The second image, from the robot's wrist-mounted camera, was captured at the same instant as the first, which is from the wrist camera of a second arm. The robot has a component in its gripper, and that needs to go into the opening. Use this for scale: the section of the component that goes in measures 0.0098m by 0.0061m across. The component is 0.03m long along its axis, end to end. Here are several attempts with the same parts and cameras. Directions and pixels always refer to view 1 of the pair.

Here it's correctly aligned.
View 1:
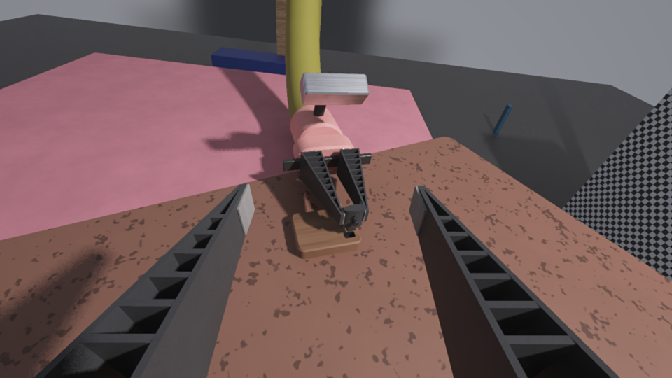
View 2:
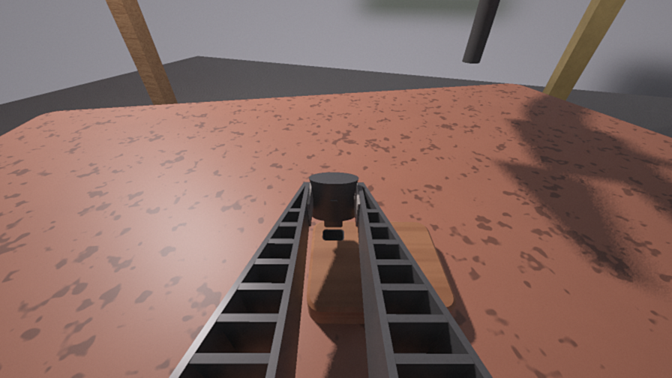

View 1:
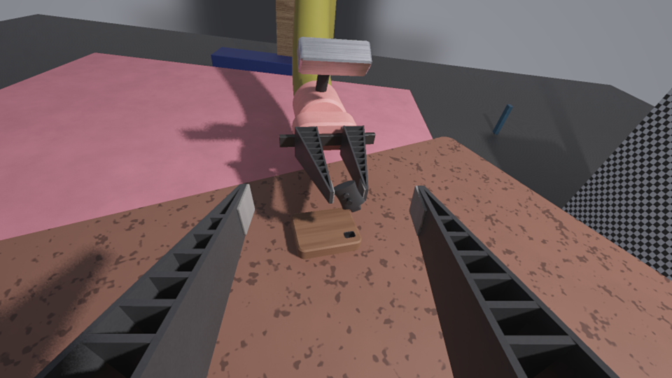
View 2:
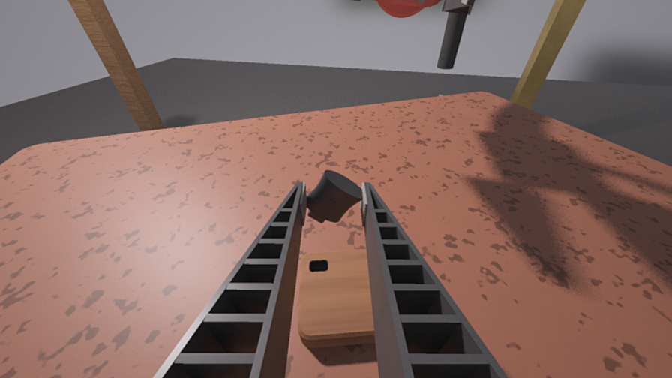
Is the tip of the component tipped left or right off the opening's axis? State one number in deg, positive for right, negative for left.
32
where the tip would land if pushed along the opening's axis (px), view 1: (350, 237)
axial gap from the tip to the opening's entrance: 0.041 m

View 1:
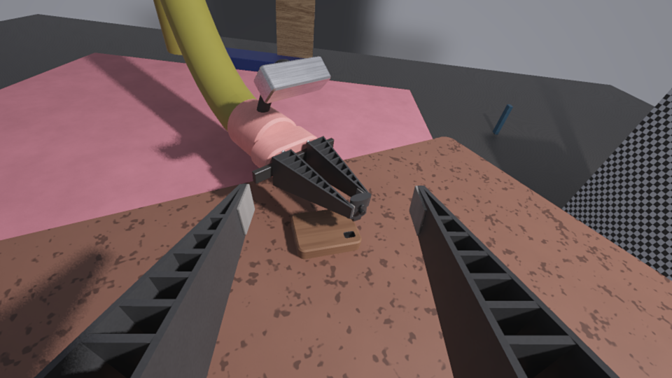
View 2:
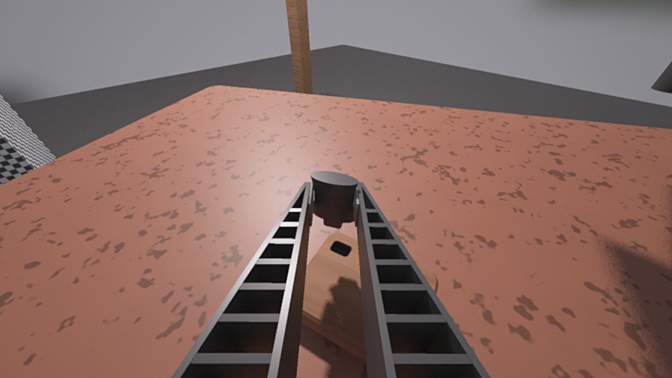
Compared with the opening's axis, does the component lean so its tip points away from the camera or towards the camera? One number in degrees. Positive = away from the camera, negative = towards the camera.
1
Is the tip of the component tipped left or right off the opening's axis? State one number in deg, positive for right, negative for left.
-1
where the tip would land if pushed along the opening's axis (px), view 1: (352, 232)
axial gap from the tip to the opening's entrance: 0.022 m
